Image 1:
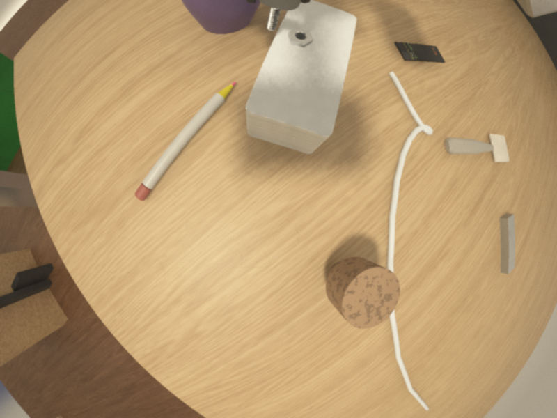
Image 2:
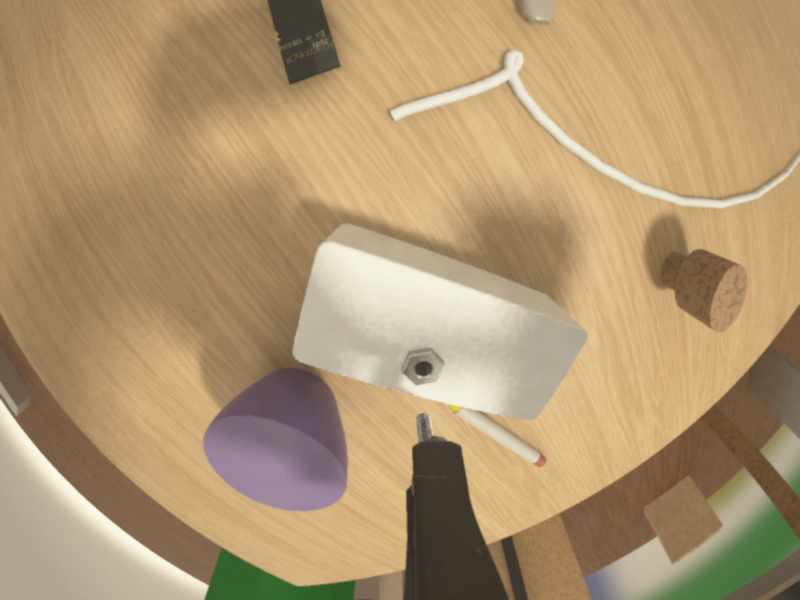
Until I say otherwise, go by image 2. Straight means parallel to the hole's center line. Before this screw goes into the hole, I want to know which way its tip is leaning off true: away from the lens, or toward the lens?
Away from the lens
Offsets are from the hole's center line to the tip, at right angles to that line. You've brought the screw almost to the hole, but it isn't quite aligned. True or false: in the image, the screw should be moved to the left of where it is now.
False
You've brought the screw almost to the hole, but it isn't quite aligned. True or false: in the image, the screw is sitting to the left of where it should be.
True
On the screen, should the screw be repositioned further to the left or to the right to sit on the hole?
It should be repositioned further to the right.
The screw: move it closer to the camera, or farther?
Closer
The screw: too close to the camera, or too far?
Too far
